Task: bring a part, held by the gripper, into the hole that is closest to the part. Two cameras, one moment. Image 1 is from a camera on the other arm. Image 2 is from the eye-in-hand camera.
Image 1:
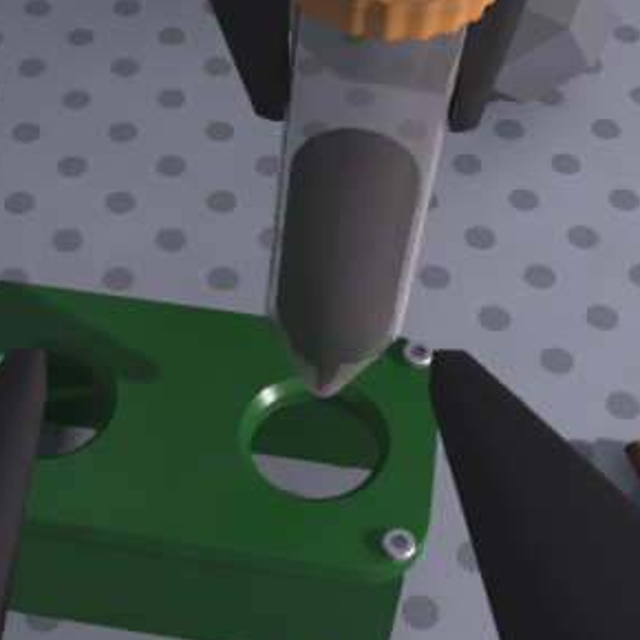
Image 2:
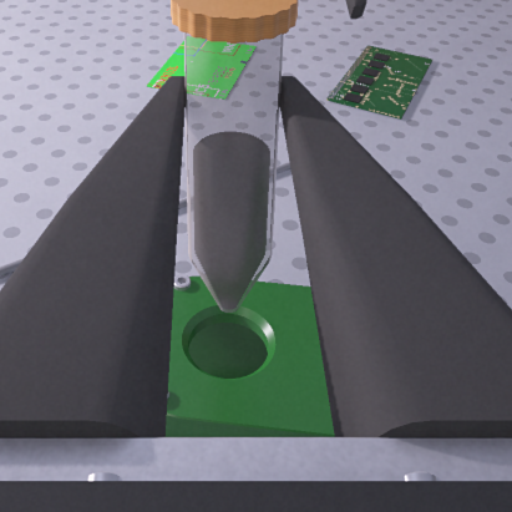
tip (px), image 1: (322, 384)
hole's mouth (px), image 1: (314, 437)
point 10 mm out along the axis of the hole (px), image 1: (318, 406)
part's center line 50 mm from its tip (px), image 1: (352, 192)
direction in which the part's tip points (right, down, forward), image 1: [-0.02, 0.63, 0.77]
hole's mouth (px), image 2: (228, 339)
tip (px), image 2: (229, 305)
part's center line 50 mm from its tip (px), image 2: (231, 165)
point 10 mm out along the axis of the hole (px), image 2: (229, 315)
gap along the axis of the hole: 0.0155 m
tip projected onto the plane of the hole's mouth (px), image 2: (227, 342)
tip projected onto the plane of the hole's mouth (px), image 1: (316, 432)
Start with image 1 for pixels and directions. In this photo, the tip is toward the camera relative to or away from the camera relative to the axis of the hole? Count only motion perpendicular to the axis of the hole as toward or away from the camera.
away
